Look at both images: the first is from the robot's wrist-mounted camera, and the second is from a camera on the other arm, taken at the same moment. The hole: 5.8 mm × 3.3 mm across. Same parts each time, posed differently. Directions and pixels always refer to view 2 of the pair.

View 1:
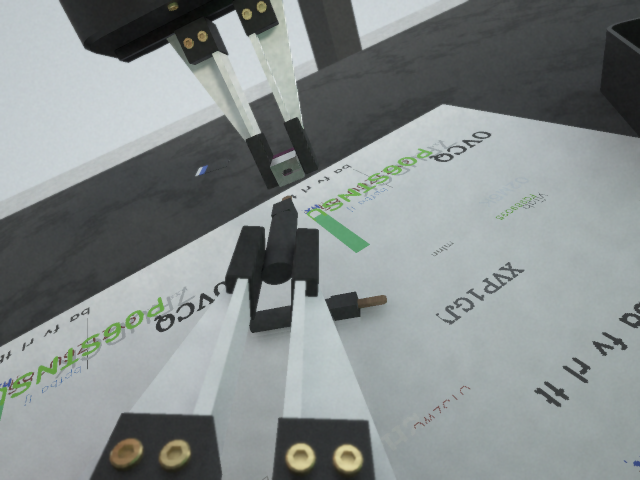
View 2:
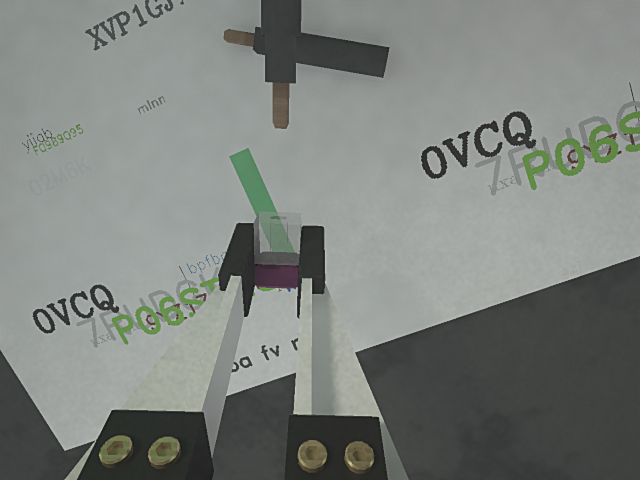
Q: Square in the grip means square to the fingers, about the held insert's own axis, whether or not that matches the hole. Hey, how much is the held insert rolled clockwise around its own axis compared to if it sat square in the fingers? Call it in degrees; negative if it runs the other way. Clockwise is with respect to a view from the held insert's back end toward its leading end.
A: -25

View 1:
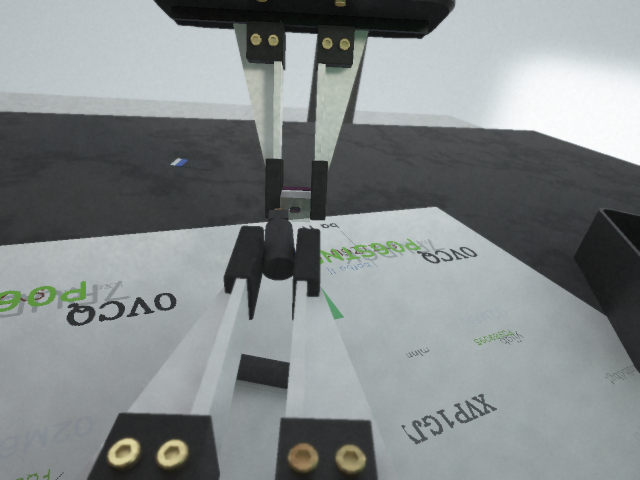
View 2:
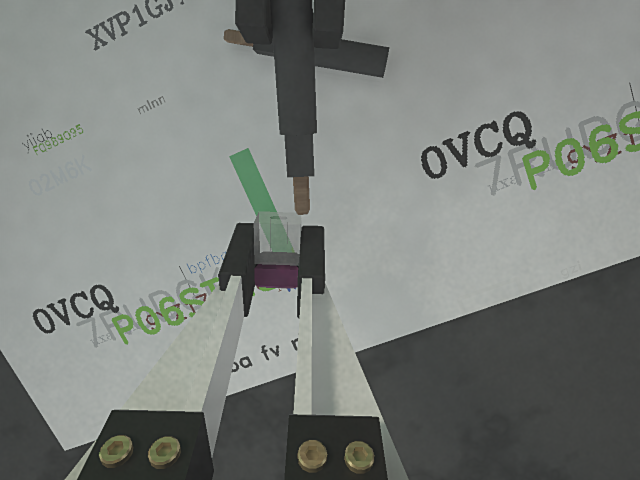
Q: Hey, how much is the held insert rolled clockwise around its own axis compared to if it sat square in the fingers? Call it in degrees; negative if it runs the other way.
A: -3
